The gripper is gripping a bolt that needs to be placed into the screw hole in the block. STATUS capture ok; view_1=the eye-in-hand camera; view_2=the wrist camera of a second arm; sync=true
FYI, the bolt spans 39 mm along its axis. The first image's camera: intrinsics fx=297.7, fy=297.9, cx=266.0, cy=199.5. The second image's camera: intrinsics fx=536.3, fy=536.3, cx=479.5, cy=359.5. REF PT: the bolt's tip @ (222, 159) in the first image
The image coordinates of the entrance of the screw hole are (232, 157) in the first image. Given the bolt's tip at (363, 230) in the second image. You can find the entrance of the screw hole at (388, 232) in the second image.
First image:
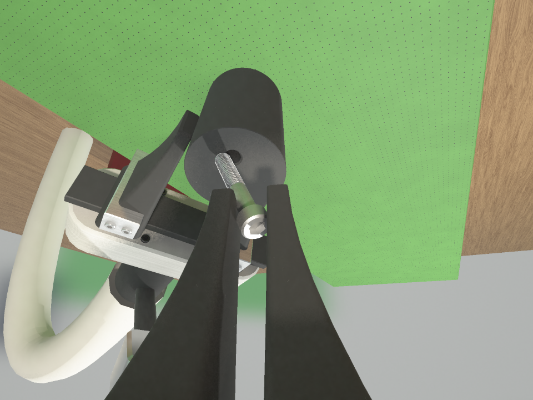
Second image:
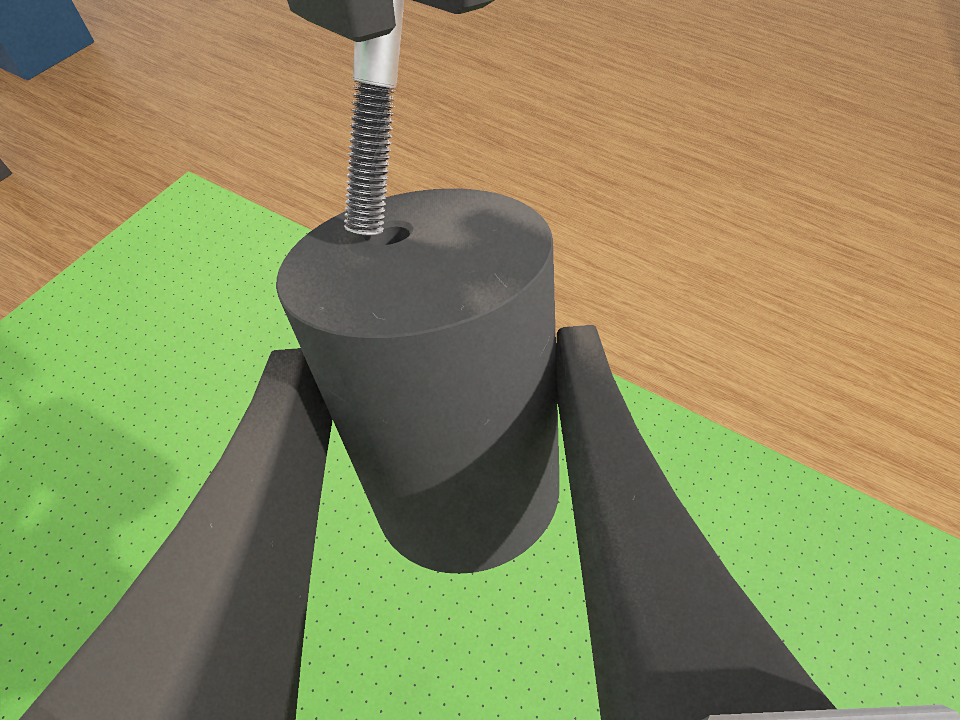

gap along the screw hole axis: 1.6 mm
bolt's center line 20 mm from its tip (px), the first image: (237, 189)

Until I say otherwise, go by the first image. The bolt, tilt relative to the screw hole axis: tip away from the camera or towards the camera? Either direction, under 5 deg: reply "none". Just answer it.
away
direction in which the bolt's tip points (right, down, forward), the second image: [-0.17, 0.87, 0.45]

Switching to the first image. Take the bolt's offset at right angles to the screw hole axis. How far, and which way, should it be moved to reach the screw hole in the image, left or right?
3.7 mm right

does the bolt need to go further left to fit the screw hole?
no

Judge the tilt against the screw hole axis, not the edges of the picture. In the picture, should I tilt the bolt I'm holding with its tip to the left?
No
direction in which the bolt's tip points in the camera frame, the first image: [-0.36, -0.60, 0.72]
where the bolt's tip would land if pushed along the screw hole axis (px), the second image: (366, 239)
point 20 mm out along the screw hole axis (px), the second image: (354, 95)
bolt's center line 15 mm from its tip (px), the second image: (371, 124)
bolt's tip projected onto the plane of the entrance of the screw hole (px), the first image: (222, 156)

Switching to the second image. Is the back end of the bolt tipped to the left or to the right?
right

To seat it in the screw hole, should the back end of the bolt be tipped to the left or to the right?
left
